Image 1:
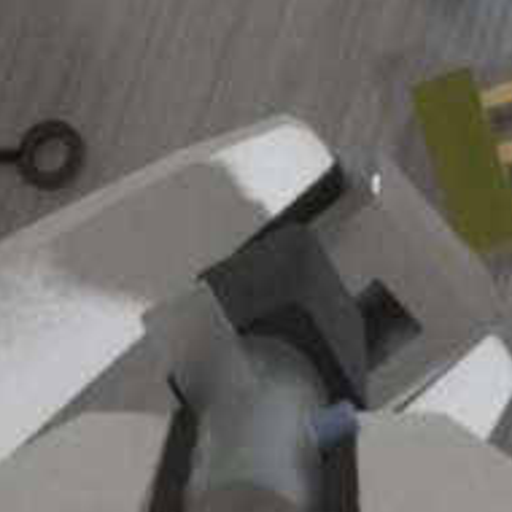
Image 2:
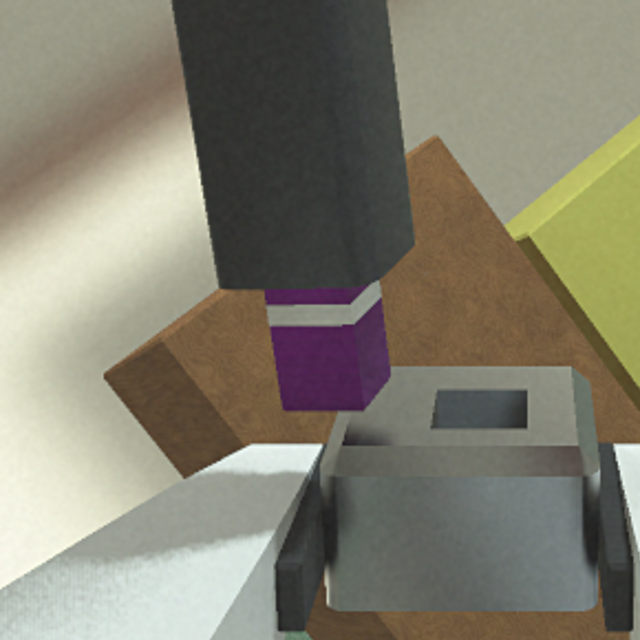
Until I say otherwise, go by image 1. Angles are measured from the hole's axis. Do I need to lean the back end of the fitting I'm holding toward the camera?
No.
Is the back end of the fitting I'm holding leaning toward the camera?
Yes.
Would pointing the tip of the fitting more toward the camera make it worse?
No
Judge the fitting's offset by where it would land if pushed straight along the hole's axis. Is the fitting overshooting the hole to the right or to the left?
left
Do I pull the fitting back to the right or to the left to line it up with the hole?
right
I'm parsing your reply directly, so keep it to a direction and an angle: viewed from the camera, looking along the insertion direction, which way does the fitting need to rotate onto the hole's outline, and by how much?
counterclockwise 12°
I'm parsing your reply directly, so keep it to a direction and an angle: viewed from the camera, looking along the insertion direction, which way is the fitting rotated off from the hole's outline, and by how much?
clockwise 12°
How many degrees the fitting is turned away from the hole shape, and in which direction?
12° clockwise
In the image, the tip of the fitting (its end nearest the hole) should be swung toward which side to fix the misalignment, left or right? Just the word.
left
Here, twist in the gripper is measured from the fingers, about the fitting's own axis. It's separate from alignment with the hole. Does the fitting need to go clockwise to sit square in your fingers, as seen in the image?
Yes
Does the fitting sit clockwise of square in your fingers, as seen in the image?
No
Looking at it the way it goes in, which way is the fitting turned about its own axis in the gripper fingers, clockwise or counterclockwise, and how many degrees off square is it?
28° counterclockwise
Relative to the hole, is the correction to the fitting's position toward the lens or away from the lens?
Away from the lens
